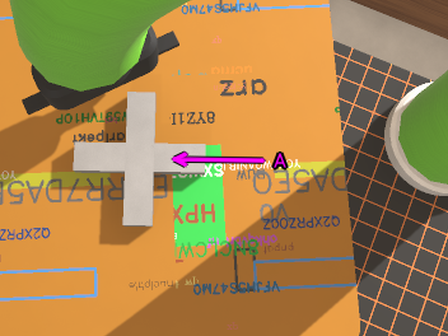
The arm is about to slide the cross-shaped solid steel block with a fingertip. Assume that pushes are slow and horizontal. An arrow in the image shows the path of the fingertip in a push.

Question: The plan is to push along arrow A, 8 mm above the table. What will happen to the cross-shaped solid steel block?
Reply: It slides along with almost no turn.
